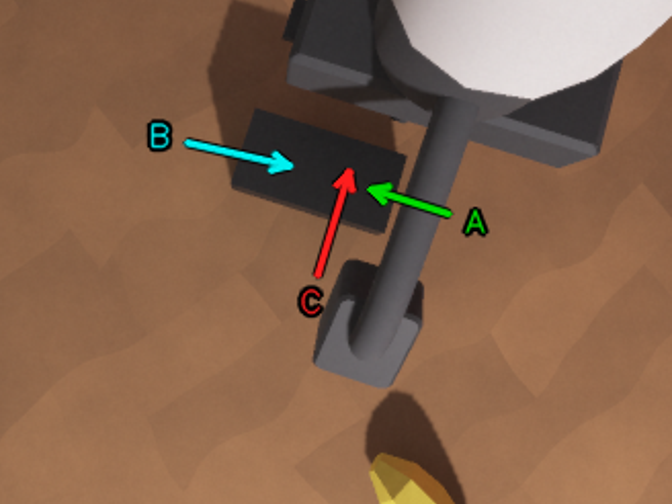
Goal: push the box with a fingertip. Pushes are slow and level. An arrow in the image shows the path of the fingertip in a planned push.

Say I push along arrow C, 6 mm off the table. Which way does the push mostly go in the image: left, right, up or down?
up

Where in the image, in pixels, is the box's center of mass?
(317, 172)

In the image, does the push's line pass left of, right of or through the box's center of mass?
Right of it

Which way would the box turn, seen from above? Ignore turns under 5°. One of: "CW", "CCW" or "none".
CCW
